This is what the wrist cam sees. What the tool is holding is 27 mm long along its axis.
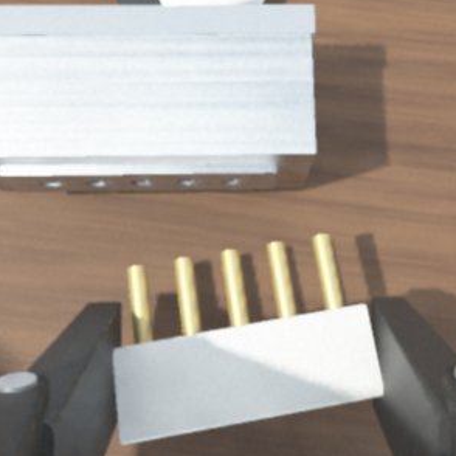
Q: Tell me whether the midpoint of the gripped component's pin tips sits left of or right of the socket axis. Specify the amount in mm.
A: Right, 15.3 mm
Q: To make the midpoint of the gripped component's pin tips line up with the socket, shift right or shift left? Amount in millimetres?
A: Left, 15.3 mm
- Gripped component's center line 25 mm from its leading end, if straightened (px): (229, 410)
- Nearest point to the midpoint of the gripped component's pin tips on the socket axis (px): (140, 253)
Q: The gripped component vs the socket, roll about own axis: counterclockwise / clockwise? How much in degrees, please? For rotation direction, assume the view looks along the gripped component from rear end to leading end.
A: 0°
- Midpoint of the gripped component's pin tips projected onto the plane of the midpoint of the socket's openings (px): (229, 181)
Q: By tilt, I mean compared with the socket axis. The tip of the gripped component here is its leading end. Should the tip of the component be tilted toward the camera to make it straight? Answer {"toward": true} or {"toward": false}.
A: {"toward": true}
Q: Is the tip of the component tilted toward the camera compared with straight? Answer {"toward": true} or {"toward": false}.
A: {"toward": false}
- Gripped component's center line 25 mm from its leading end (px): (252, 408)
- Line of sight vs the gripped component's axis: 80°
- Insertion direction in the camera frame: [-0.02, -0.94, 0.33]
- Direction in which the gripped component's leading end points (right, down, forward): [-0.17, -0.91, 0.38]
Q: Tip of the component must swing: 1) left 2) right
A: 2
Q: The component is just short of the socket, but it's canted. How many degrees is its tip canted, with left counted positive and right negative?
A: +8°
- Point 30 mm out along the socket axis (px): (135, 363)
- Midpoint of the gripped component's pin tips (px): (229, 251)
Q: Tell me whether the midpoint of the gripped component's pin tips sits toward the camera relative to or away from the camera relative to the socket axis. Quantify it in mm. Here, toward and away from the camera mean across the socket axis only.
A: Toward, 1.7 mm
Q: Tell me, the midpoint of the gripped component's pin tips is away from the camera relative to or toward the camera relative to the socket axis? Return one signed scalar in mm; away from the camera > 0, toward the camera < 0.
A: -1.7
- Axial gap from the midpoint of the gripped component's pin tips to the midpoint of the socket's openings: 12.3 mm
